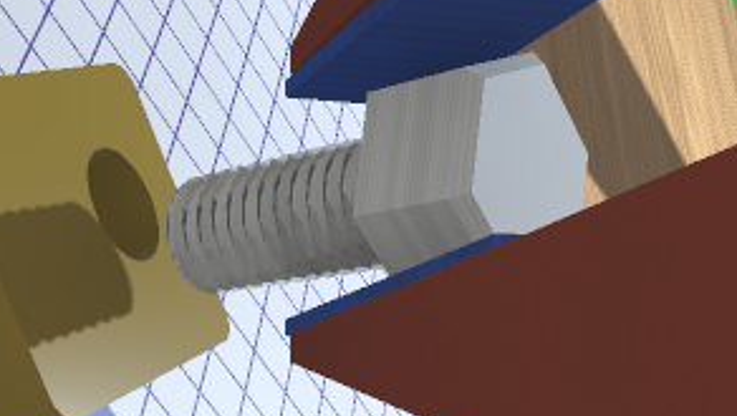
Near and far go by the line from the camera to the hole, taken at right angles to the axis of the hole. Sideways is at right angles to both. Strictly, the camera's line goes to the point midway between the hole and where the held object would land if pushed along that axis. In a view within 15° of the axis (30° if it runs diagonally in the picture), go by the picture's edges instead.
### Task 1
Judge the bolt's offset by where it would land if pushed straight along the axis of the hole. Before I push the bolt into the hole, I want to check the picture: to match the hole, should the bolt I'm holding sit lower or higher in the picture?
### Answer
higher
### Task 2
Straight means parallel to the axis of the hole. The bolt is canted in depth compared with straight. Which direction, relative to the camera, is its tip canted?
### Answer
Away from the camera
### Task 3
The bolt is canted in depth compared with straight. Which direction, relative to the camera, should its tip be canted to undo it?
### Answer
Toward the camera
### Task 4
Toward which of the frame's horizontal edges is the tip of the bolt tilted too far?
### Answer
Toward the top edge
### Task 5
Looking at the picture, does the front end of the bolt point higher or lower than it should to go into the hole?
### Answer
higher
